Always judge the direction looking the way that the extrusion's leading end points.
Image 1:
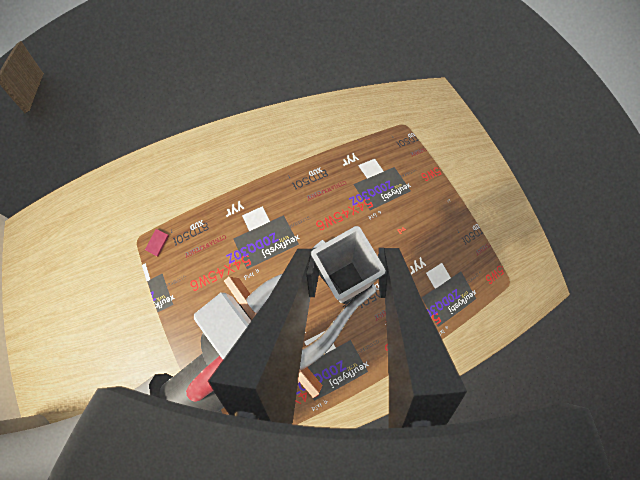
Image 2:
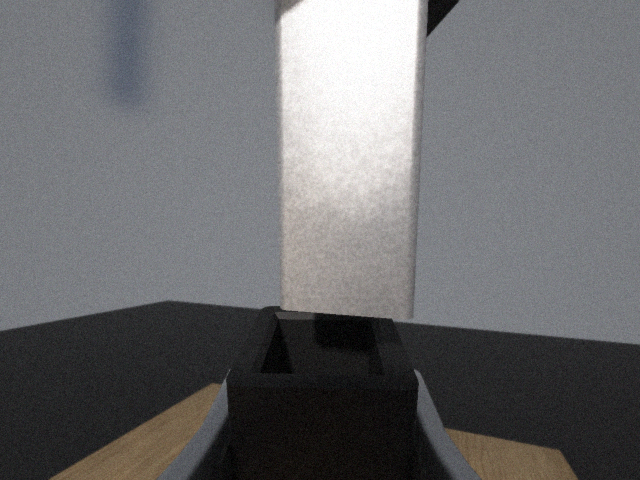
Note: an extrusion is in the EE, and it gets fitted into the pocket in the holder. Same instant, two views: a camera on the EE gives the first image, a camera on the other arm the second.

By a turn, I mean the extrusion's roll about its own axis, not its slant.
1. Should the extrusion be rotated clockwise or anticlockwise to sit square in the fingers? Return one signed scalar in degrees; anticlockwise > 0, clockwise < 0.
-30
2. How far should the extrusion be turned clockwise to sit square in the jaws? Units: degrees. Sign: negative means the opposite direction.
30
